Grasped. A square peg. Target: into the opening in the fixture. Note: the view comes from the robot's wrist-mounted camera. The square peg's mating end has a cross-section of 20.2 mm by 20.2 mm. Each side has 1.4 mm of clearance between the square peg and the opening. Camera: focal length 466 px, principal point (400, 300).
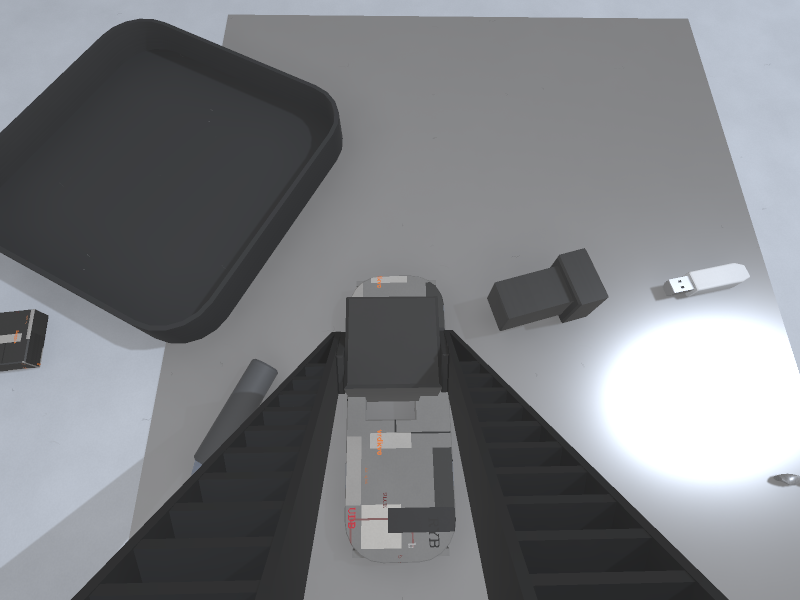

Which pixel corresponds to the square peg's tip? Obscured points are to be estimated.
(392, 376)
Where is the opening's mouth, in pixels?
(390, 394)
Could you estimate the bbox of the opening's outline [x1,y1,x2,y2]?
[366, 370, 415, 419]
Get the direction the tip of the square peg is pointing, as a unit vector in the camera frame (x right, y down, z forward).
[-0.02, 0.36, 0.93]
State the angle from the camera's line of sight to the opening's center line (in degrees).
10
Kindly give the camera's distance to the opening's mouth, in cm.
23.0 cm
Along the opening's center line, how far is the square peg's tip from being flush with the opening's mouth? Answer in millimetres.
Can't tell exactly from nearly end-on: probably 26 to 50 mm. A look from the side would help.
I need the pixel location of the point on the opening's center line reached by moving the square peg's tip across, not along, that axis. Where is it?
(389, 376)
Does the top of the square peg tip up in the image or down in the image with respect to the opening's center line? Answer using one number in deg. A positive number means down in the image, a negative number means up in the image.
0
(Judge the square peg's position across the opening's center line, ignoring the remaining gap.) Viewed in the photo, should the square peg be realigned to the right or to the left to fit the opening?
Left
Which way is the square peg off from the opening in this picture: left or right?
right
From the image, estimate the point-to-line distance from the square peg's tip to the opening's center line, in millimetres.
1.2
